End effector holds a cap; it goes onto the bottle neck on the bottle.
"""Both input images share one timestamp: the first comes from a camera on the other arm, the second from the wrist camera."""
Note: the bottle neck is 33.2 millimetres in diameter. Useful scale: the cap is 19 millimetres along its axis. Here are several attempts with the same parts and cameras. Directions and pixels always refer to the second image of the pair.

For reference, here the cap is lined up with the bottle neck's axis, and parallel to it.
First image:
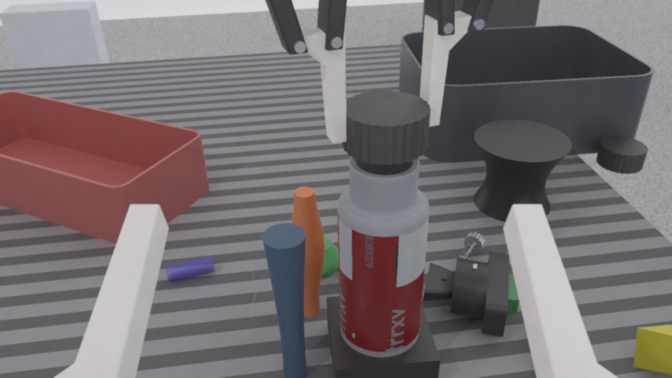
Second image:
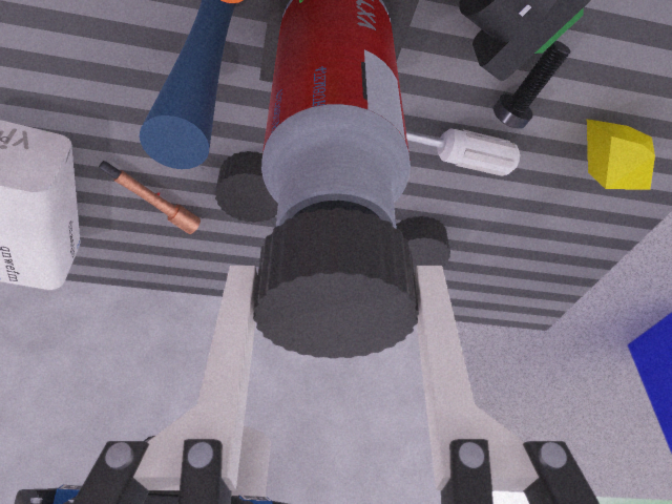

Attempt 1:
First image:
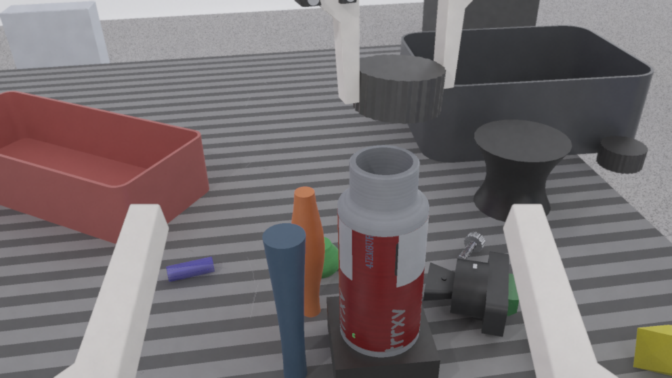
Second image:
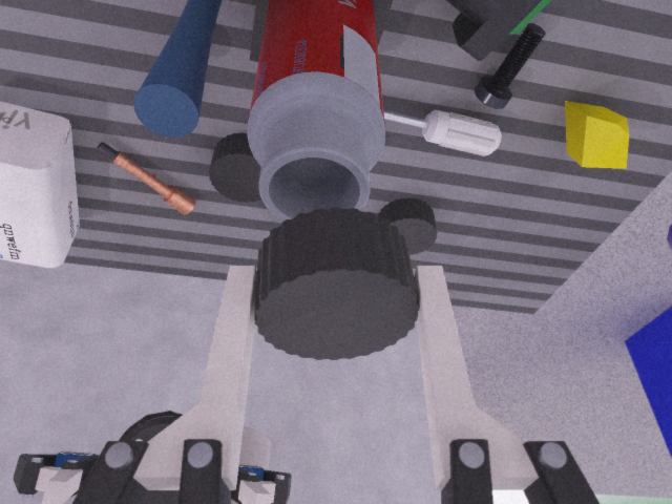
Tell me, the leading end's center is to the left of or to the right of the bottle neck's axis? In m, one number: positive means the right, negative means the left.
0.0056
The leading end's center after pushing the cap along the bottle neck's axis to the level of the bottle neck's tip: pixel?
[333, 191]
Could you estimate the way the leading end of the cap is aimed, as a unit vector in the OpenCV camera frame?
[-0.06, -0.76, 0.65]
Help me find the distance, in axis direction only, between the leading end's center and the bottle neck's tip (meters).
0.0261 m

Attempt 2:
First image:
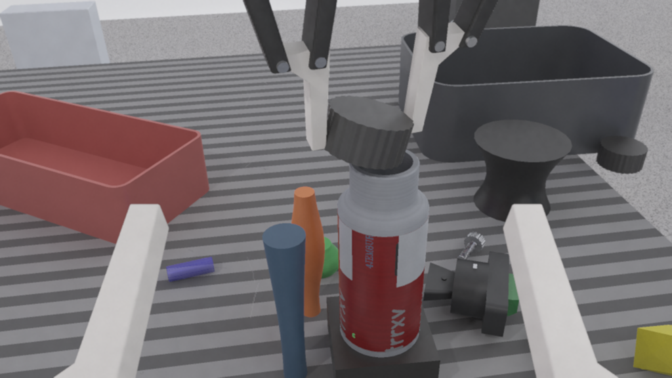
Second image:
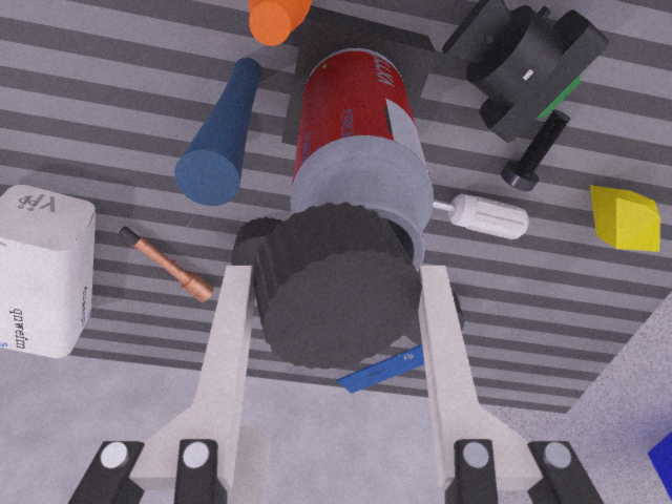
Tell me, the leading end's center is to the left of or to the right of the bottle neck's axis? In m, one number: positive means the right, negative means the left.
-0.0107
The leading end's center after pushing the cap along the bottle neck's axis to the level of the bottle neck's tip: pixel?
[326, 248]
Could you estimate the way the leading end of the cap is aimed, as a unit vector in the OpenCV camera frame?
[-0.26, -0.62, 0.74]
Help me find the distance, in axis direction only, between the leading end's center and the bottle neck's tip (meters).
0.0069 m

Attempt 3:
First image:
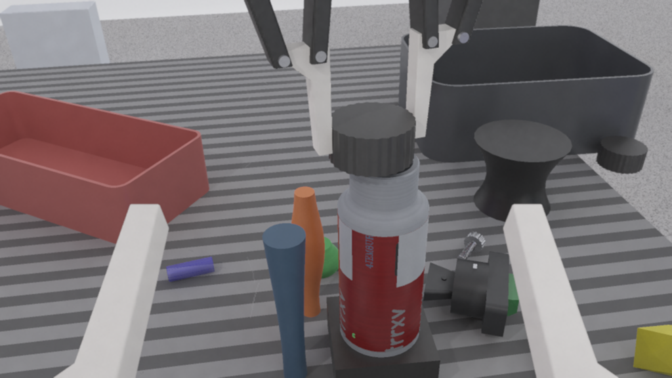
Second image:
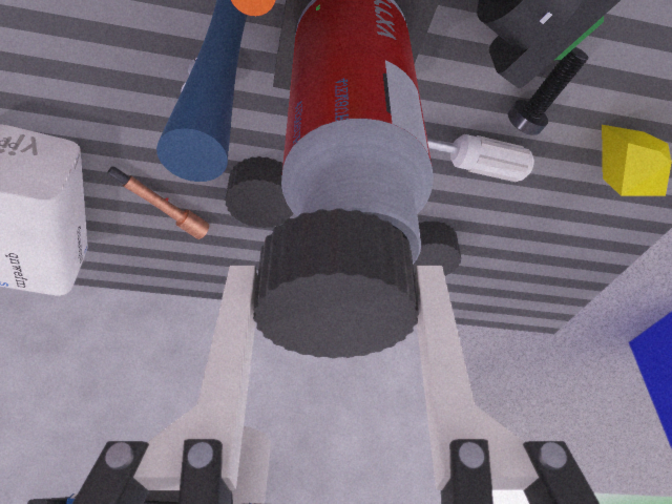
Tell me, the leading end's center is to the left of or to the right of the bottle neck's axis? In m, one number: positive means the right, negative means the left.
-0.0063
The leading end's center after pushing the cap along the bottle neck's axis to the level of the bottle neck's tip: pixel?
[335, 249]
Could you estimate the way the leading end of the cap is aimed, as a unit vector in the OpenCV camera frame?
[0.00, -0.79, 0.62]
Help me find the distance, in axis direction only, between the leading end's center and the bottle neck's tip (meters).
0.0034 m

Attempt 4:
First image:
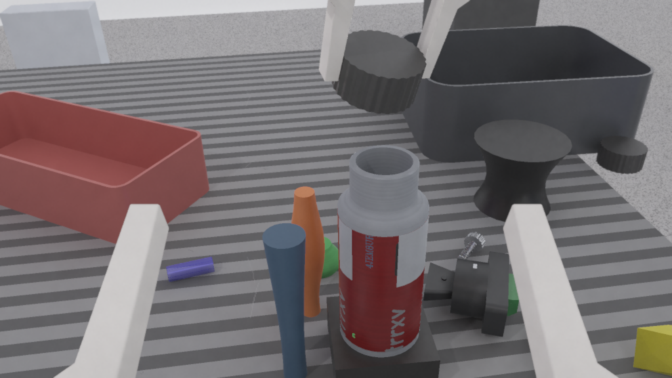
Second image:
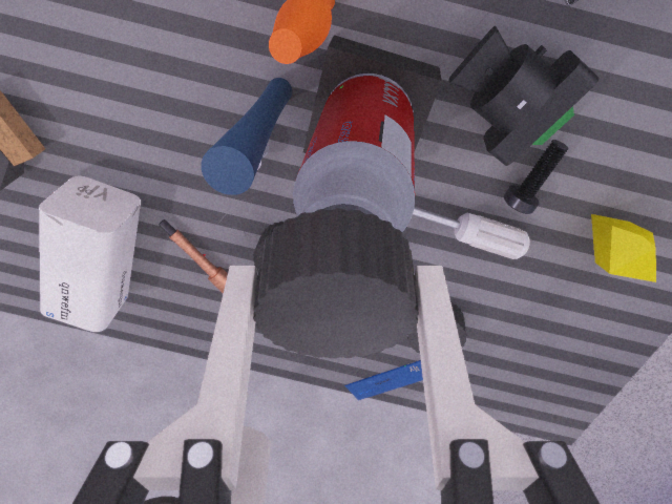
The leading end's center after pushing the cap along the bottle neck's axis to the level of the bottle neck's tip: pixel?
[347, 201]
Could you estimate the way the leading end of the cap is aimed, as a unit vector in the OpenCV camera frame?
[0.00, -0.78, 0.62]
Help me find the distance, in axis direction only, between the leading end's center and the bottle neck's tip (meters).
0.0310 m

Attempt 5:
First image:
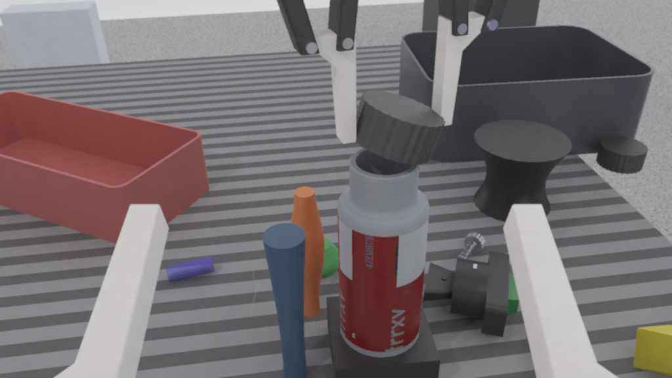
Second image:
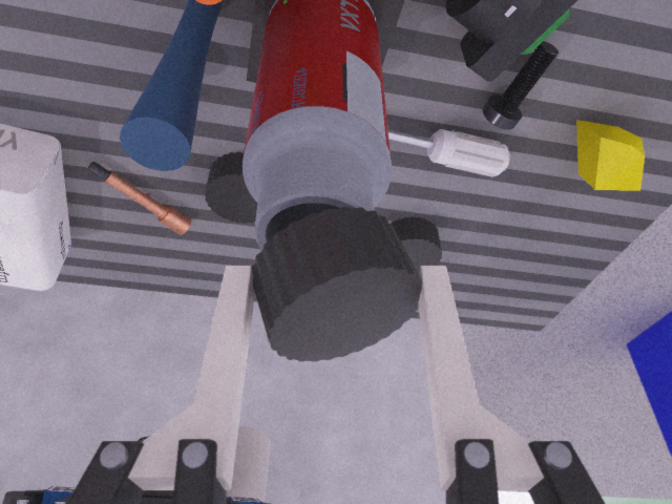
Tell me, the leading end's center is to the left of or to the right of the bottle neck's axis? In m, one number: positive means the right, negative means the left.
0.0029
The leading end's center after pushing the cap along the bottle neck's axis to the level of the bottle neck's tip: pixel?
[325, 237]
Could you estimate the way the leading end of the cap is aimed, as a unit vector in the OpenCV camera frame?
[-0.32, -0.75, 0.58]
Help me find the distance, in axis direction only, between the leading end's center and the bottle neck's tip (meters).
0.0081 m
